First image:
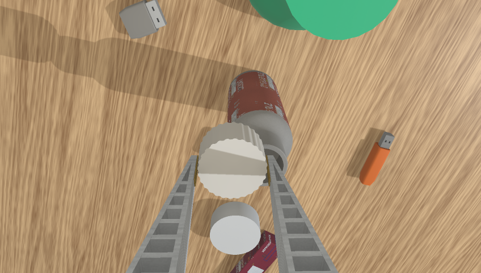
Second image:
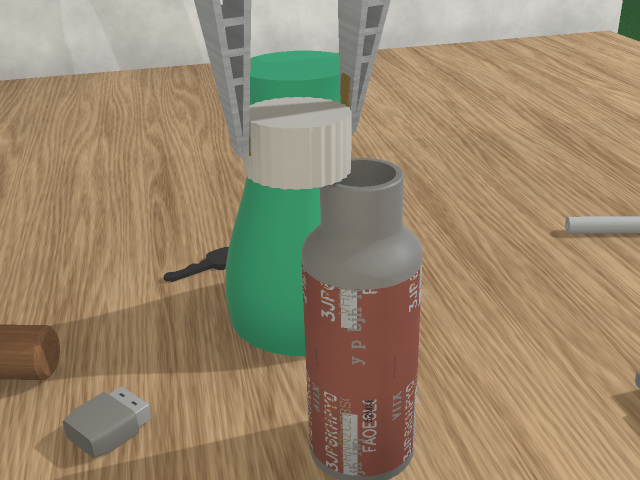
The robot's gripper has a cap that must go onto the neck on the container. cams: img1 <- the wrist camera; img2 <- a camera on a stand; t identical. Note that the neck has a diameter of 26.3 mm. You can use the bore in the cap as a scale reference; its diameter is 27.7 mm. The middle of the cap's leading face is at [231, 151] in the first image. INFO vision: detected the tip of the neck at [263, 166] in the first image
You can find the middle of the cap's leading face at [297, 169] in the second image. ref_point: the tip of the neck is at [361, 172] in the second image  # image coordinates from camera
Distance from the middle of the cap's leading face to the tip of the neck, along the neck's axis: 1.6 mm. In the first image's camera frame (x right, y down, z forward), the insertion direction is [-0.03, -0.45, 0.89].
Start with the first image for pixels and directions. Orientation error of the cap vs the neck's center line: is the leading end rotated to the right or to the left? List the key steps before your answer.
Leading end at [231, 151]
10 mm back along its center line: [232, 160]
If it were straight, that would be at [231, 161]
The difference has a component of 0.6 px to the right
At about 2.03 px/mm, that's 0.6 / 2.03 = 0.3 mm
Its back end leans asin(0.3 / 10) = 2° that way, so its leading end points to the left
=> Left
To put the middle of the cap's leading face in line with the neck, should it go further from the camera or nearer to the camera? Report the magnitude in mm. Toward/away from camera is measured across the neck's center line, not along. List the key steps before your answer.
The first image: leading end at [231, 151], neck at [263, 166]
The second image: leading end at [297, 169], neck at [361, 172]
Let g be the gap along the axis, d the offset away from the first image's camera, and s the offset to the right in the first image
s ≈ -16.1 mm
In the first image it looks -10.0 mm out along the axis: 0.53 g + 0.85 d + 0.07 s = -10.0
In the second image it looks 1.2 mm out along the axis: 0.92 g - 0.3 d + 0.23 s = 1.2
Solving: g = 1.6 mm, d = -11.4 mm
=> 11.4 mm further
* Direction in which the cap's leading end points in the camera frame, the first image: [-0.05, -0.44, 0.90]
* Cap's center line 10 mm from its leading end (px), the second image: [297, 138]
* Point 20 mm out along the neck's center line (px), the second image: [361, 110]
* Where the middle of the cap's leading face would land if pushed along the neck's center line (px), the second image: [298, 174]
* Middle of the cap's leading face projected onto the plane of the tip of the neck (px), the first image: [231, 149]
